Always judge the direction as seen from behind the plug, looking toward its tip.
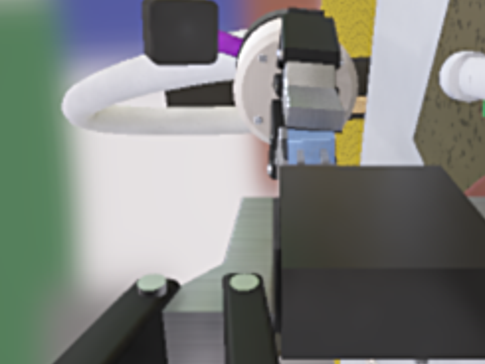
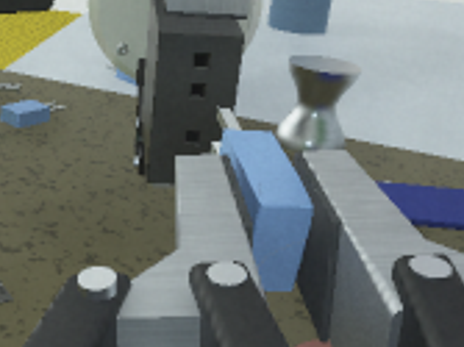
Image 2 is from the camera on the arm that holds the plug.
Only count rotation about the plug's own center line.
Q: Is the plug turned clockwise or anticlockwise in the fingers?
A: clockwise
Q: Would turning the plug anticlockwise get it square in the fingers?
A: yes
